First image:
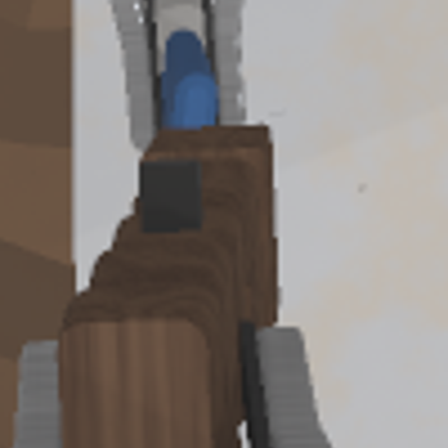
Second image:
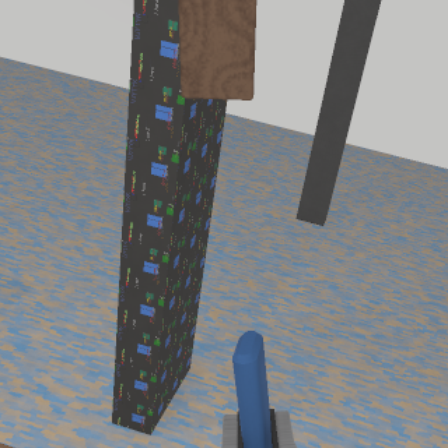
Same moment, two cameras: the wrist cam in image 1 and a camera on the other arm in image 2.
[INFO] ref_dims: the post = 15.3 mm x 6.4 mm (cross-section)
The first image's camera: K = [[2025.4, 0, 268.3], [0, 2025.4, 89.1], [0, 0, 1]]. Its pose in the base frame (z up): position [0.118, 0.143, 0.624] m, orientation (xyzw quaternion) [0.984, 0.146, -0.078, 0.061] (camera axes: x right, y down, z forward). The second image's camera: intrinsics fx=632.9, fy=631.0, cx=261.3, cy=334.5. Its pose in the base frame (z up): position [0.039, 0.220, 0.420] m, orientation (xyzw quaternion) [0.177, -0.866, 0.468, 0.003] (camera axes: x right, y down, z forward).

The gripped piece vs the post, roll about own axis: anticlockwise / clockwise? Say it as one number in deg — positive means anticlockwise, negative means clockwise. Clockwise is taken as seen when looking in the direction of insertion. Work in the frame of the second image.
10
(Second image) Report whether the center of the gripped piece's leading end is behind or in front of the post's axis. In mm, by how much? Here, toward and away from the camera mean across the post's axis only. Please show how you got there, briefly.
Leading end at [219, 86], post at [247, 342]
Gap along the axis ≈ 61.8 mm
Pushed straight on, it lands at [247, 343]
Its miss has a component of 0.9 px toward the viewer
Scale that way ≈ 2.0 px/mm
Offset = 0.9 / 2.0 = 0.4 mm
Answer: in front, 0.4 mm
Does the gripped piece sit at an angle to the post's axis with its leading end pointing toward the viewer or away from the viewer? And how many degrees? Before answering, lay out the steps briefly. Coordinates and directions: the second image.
If it were straight, the gripped piece would be seen about 82° from end-on
It's seen about 78° from end-on
Its rear end leans 82 - 78 = 4° toward the viewer, so its leading end points away from the viewer
Answer: away, 4°
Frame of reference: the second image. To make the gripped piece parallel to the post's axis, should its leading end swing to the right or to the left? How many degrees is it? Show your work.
Leading end at [219, 86]
10 mm back along its center line: [219, 32]
If it were straight, that would be at [213, 32]
The difference has a component of 5.8 px to the right
At about 5.09 px/mm, that's 5.8 / 5.09 = 1.1 mm
Its rear end leans asin(1.1 / 10) = 6° that way, so its leading end points to the left
Answer: right, 6°
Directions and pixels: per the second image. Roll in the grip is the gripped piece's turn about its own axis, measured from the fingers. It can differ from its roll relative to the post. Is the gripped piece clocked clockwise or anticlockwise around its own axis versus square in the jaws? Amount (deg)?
0°
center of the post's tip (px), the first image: [194, 125]
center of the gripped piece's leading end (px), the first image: [218, 219]
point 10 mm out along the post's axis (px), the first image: [197, 138]
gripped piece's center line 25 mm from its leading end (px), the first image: [203, 260]
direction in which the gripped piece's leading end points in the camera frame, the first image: [0.04, -0.11, 0.99]
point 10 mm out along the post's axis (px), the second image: [243, 307]
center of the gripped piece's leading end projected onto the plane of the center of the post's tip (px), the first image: [194, 123]
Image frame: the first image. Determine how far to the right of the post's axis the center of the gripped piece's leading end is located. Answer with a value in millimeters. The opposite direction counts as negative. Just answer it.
0.0
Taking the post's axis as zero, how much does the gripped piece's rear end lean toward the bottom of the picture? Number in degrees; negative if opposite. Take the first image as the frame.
-3
